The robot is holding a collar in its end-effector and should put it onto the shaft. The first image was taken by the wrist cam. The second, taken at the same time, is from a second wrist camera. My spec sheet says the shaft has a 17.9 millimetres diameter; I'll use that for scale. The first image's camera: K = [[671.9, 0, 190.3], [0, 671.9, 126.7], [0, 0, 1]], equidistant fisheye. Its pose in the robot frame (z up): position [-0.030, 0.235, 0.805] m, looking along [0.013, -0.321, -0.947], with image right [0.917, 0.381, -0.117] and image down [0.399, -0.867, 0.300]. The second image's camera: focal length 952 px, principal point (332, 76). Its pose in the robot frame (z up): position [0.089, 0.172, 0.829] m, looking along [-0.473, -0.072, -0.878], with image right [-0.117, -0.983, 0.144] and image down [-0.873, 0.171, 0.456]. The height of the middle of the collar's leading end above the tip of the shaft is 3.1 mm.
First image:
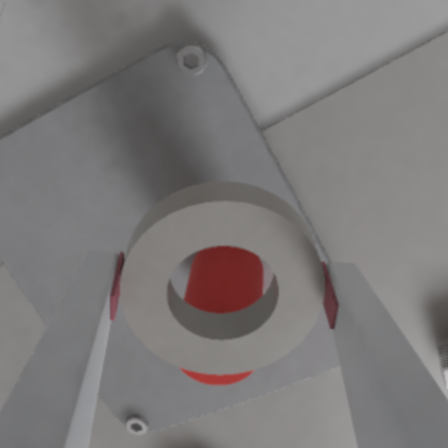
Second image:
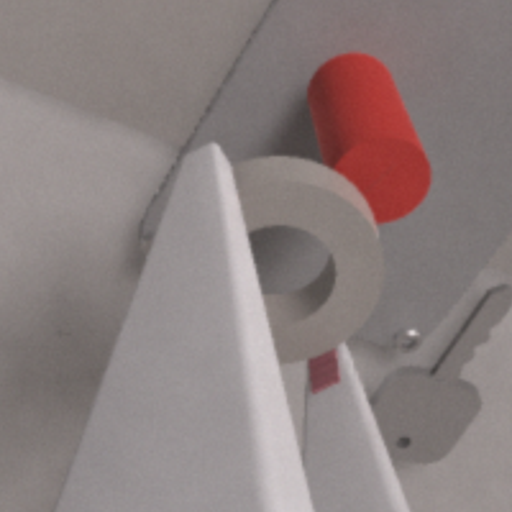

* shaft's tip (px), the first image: (216, 352)
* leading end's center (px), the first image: (221, 269)
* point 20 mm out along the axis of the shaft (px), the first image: (206, 417)
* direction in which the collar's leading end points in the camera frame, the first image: [0.02, -0.30, 0.95]
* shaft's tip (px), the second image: (381, 181)
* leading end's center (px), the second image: (275, 247)
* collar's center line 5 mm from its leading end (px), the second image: (276, 263)
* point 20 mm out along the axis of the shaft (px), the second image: (405, 253)
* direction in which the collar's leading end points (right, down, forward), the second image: [-0.10, -0.38, 0.92]
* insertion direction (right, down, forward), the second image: [-0.14, -0.46, 0.88]
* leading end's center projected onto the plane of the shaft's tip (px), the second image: (273, 236)
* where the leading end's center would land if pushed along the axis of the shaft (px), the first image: (222, 261)
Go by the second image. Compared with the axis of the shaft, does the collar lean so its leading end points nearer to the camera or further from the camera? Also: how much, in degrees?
further, 6°
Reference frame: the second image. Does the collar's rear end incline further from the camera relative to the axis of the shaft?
no
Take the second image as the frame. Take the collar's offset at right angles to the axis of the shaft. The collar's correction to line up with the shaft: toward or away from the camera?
Toward
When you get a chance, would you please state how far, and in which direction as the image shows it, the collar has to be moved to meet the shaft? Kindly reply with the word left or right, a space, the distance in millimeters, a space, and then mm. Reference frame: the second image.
right 20.5 mm
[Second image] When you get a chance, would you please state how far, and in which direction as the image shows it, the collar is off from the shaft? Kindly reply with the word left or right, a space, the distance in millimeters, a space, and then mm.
left 20.5 mm
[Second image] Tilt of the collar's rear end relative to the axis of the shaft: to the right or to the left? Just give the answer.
left
